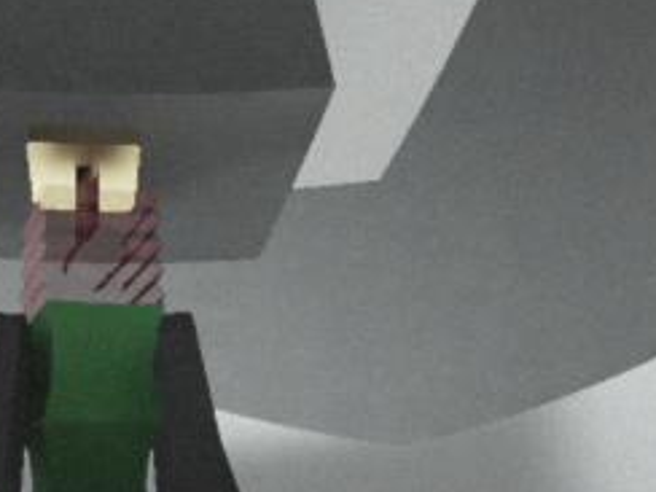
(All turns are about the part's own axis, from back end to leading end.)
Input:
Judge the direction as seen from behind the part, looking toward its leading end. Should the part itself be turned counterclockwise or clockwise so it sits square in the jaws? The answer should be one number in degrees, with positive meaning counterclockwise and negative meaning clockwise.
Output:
+12
